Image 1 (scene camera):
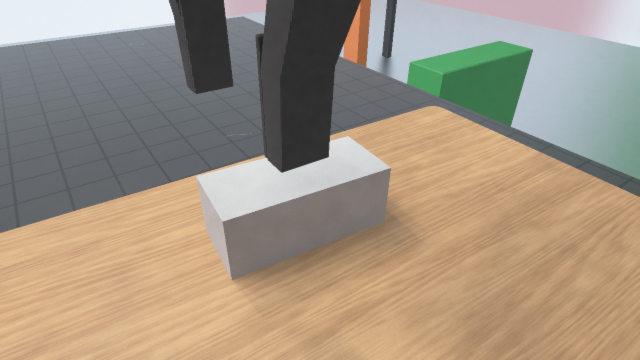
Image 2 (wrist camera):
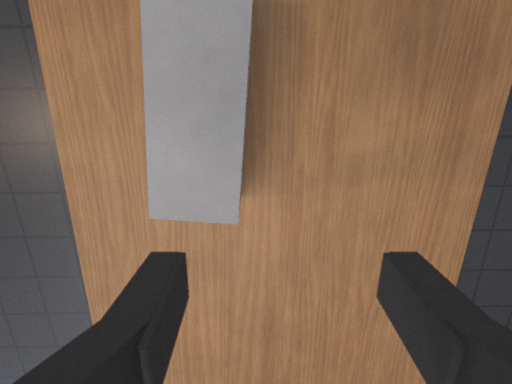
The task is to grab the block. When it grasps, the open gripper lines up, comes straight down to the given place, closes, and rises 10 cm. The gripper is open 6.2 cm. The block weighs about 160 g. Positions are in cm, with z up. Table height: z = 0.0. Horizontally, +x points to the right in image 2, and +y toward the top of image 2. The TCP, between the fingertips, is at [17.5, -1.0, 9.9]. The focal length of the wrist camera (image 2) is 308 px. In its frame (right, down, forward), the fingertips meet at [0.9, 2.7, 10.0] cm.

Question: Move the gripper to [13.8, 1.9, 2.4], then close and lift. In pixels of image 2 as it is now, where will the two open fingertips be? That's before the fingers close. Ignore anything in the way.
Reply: [141, 142] and [261, 143]

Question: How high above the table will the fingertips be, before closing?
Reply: 2.4 cm

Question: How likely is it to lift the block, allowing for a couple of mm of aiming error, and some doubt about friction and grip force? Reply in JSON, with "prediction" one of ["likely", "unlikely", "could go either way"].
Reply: {"prediction": "likely"}
